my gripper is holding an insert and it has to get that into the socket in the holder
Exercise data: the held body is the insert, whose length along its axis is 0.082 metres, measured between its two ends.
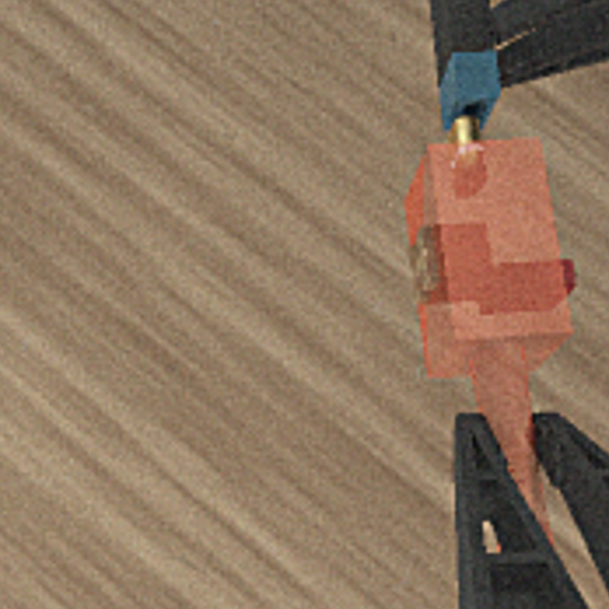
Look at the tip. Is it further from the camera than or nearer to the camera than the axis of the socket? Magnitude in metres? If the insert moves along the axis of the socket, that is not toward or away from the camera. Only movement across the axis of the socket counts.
Nearer, 0.0082 m

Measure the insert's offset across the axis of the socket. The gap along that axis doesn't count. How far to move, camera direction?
8.2 mm away from the camera.

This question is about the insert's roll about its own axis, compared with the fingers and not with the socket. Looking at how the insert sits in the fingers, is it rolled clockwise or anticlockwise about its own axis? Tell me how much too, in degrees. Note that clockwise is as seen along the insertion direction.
Unclear from this view: somewhere between 8° clockwise and 24° anticlockwise. A closer look or another angle would help.

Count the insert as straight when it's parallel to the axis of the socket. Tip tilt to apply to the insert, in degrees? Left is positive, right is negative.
-2°

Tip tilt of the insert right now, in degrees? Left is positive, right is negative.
+2°

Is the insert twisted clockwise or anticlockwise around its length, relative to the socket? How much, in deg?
Can't tell exactly from this view: somewhere between 16° clockwise and 16° anticlockwise. I'd look again from closer, or from another side.

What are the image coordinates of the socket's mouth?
(471, 115)

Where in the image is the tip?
(462, 129)

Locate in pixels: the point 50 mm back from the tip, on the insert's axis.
(502, 394)

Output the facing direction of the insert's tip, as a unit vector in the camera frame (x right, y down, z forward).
[-0.07, -0.97, 0.24]

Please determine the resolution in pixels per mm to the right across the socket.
5.6

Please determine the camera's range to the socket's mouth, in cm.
21.5 cm

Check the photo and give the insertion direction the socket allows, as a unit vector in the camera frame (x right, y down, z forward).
[-0.04, -0.98, 0.22]

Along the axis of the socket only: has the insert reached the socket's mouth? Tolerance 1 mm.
No

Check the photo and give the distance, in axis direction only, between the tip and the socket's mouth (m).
0.0070 m

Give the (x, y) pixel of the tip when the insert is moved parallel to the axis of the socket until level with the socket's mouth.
(458, 94)

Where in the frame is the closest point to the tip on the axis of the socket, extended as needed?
(475, 148)
